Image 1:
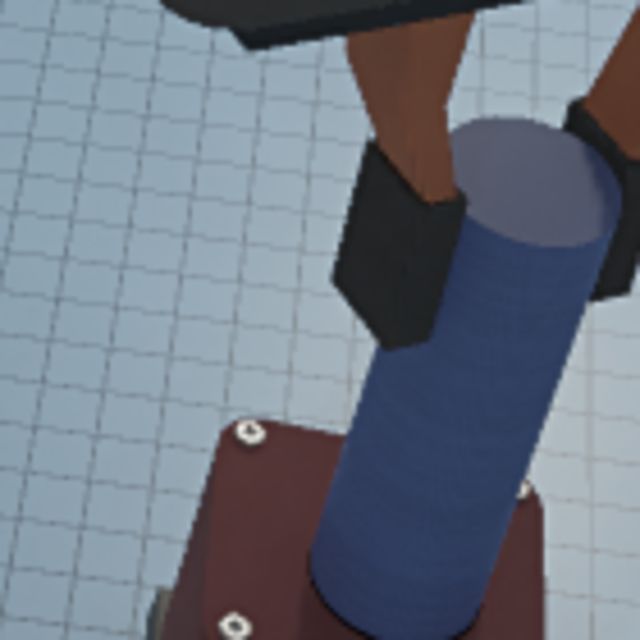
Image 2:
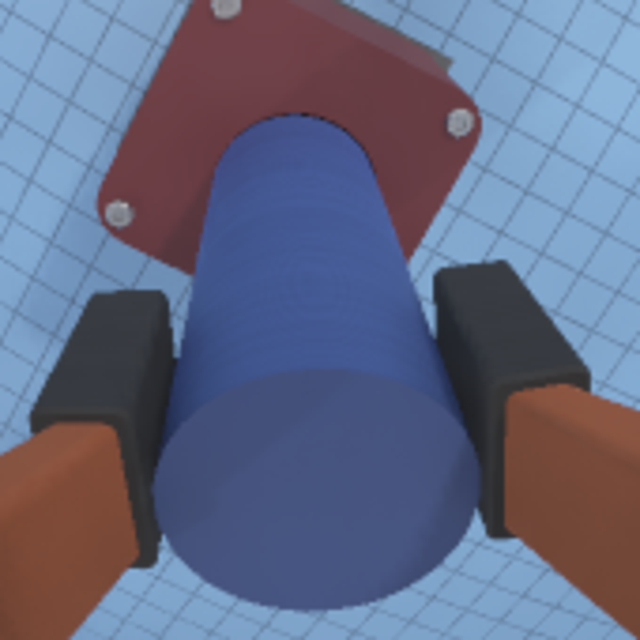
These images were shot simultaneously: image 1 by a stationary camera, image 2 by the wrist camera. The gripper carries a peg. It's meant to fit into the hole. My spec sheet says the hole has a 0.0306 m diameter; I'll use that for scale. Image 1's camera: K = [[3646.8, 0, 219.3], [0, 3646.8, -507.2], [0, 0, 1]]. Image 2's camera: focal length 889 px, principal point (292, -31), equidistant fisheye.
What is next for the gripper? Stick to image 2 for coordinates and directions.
It's lined up and straight, so slide it straight in.
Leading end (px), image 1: (396, 573)
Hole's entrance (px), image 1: (395, 578)
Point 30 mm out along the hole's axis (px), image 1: (439, 453)
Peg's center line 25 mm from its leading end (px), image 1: (431, 469)
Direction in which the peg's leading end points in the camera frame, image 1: [-0.21, 0.84, 0.50]
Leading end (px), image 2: (293, 193)
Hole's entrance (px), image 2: (294, 192)
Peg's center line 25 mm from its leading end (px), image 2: (297, 245)
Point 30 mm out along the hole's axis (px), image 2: (300, 255)
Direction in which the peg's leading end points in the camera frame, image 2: [-0.02, -0.08, 1.00]
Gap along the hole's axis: 1.2 mm
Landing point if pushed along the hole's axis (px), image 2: (293, 191)
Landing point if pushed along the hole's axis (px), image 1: (394, 578)

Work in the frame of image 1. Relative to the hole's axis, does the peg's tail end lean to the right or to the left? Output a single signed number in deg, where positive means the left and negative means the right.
0
